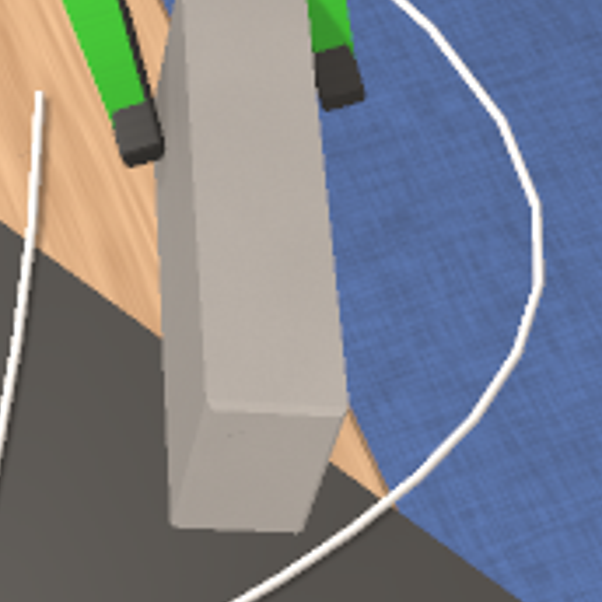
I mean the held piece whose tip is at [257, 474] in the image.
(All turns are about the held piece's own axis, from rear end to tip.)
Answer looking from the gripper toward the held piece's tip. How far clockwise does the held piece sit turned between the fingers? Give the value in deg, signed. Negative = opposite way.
-22
